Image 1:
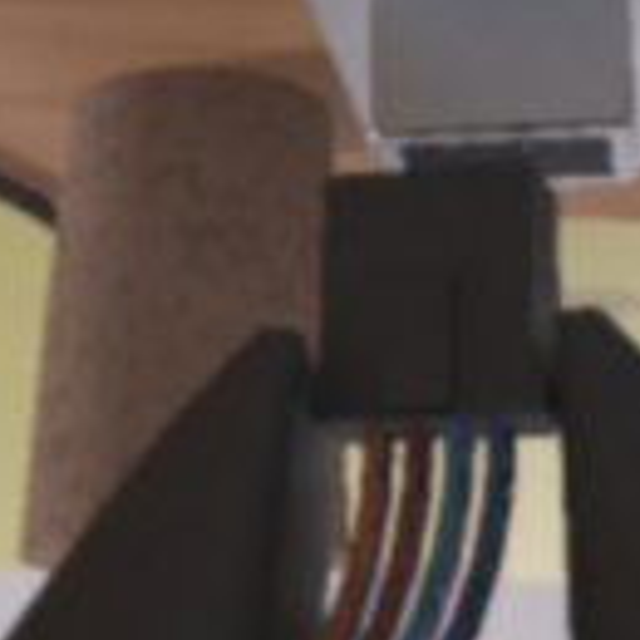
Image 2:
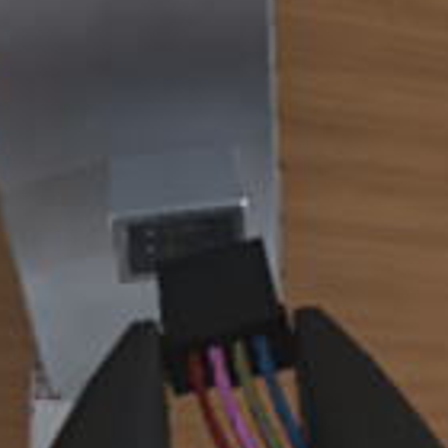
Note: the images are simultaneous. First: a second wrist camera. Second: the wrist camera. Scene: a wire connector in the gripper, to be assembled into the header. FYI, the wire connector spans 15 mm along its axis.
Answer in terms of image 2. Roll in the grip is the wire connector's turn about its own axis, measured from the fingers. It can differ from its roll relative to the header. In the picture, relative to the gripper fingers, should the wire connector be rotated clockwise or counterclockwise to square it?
It should be rotated clockwise.
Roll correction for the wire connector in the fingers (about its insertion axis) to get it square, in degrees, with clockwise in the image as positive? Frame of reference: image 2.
9°
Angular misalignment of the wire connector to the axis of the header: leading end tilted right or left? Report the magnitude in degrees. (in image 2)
left, 1 deg
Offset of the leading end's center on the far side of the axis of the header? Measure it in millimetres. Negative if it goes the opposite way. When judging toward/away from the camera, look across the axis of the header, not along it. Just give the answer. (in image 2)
+3
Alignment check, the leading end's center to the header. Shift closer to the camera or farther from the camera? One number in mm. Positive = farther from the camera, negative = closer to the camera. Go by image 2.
-3
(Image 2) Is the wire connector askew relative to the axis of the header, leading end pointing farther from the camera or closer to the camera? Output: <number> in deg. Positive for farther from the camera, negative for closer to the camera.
+2
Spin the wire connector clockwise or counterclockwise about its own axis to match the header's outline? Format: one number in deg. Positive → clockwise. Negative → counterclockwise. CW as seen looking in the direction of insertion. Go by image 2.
+9
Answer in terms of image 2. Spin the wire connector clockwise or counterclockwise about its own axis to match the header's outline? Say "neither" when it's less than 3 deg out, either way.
clockwise
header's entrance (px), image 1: [507, 160]
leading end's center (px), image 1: [442, 182]
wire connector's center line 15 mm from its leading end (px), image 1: [441, 426]
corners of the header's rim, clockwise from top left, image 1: [394, 144], [610, 134], [615, 176], [410, 185]
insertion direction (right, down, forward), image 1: [-0.01, -0.93, 0.38]
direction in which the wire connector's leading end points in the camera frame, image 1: [0.01, -0.94, 0.34]
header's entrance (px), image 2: [180, 245]
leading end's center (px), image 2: [215, 271]
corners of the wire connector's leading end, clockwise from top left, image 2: [155, 261], [262, 234], [274, 282], [171, 308]
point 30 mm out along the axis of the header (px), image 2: [198, 434]
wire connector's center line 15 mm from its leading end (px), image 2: [229, 355]
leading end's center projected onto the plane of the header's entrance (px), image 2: [214, 260]
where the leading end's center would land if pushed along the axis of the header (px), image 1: [442, 148]
